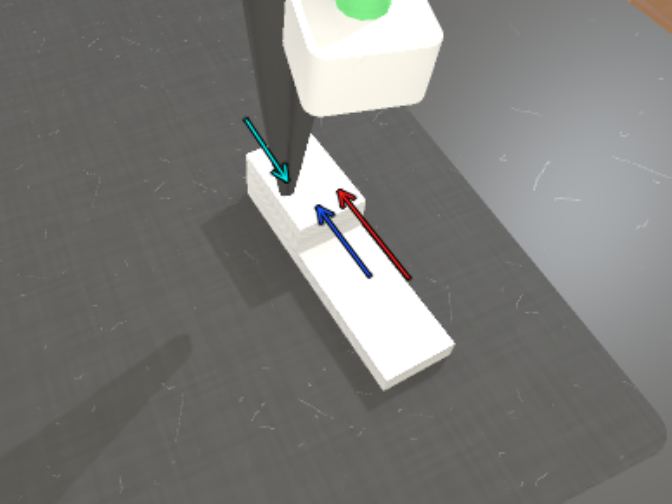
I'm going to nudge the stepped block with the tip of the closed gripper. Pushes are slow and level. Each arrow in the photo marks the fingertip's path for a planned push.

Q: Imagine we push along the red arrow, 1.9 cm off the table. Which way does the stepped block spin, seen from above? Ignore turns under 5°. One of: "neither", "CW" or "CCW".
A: CCW
